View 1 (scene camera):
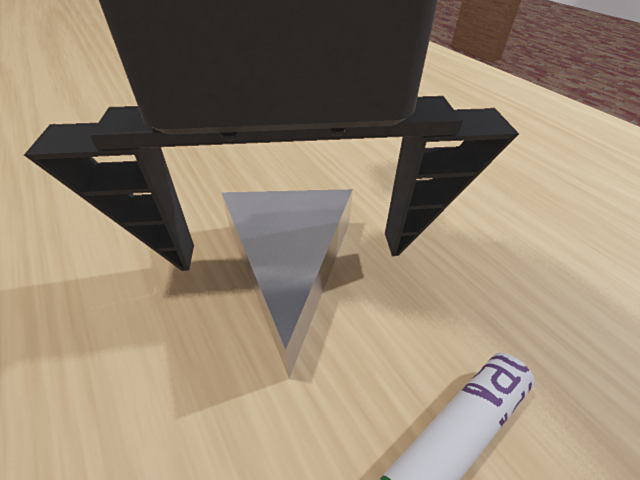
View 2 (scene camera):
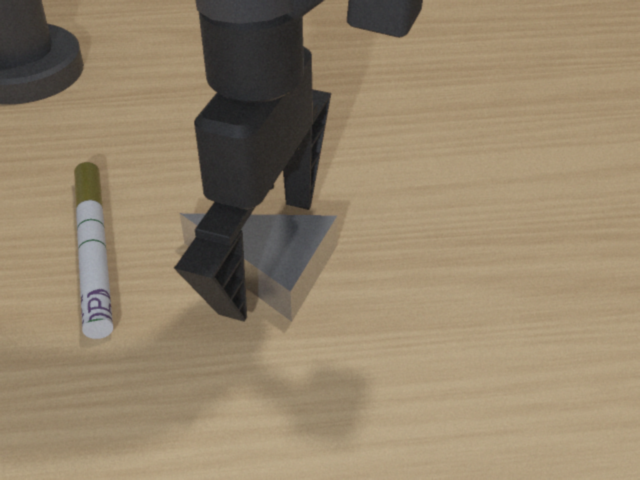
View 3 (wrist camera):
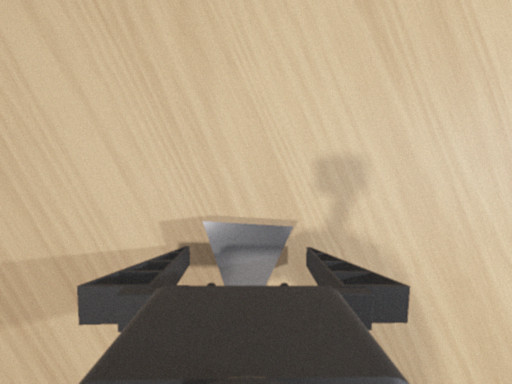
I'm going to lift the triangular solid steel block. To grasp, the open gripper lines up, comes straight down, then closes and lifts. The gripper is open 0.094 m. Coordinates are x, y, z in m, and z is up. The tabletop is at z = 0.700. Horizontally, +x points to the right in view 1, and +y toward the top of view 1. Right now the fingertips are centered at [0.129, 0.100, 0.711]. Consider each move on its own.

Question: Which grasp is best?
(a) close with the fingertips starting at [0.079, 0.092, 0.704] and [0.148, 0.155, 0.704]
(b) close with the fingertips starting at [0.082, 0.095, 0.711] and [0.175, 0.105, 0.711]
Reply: (b)

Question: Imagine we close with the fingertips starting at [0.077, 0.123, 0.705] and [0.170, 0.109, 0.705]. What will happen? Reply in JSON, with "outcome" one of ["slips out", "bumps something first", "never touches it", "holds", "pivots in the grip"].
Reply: {"outcome": "holds"}

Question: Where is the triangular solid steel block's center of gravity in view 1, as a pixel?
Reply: [288, 248]

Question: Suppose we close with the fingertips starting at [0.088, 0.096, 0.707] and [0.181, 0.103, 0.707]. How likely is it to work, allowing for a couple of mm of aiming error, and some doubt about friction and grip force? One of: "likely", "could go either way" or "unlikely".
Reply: likely

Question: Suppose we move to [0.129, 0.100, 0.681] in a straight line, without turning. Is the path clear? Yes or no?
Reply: No

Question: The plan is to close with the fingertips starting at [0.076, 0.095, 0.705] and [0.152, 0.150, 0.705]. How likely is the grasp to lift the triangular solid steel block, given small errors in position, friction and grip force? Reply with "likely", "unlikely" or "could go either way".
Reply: unlikely

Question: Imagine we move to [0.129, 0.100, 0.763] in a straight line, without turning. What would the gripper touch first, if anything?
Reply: Nothing

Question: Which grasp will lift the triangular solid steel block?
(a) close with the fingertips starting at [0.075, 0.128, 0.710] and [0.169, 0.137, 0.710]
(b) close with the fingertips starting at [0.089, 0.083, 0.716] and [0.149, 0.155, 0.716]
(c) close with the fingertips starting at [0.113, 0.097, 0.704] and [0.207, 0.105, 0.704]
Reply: (a)

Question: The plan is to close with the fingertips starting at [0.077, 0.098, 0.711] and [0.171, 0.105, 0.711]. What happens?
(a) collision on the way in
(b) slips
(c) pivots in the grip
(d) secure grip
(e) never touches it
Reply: d

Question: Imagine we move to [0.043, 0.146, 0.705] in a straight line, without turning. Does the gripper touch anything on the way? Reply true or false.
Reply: true

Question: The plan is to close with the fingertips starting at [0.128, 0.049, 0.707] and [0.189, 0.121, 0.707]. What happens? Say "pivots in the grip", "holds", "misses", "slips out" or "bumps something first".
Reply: bumps something first

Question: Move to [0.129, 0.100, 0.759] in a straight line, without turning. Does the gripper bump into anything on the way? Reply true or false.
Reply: false

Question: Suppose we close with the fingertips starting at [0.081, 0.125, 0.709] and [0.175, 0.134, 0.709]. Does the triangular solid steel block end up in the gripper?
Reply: Yes.
